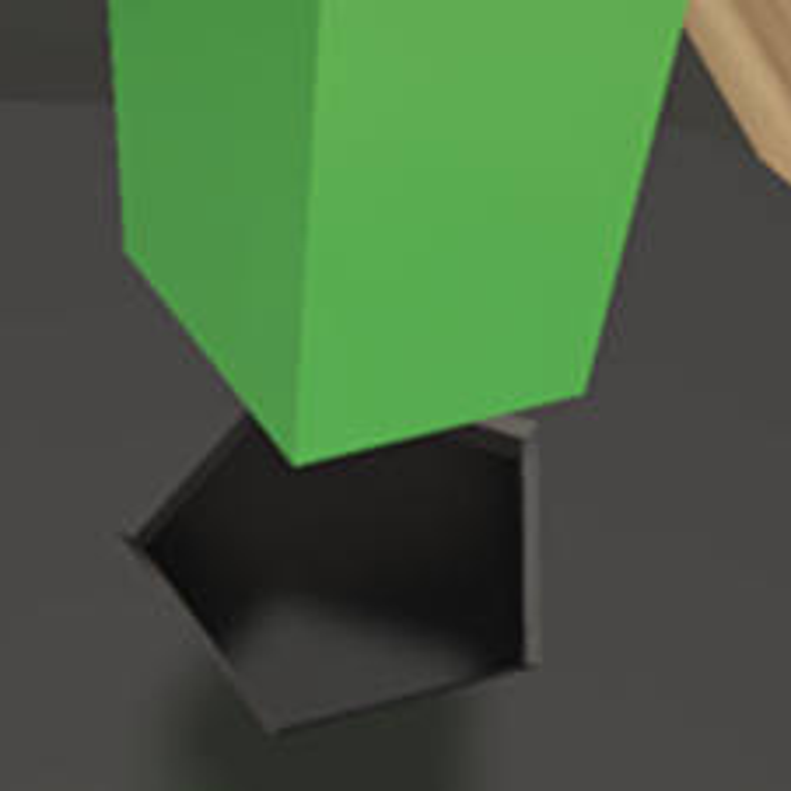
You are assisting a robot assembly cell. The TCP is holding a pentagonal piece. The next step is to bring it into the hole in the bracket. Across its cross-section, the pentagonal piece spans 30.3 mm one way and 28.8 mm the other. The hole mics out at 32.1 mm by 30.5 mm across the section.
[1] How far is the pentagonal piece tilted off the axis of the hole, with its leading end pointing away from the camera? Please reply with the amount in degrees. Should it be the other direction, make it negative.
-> 0

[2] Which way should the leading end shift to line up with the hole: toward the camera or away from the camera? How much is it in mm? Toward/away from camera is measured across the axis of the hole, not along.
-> toward, 0.3 mm
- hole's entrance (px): (350, 537)
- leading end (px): (377, 259)
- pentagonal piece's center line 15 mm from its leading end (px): (395, 87)
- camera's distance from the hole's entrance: 17.5 cm
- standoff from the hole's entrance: 33.0 mm
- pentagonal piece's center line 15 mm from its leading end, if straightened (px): (393, 88)
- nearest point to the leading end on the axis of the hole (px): (376, 263)
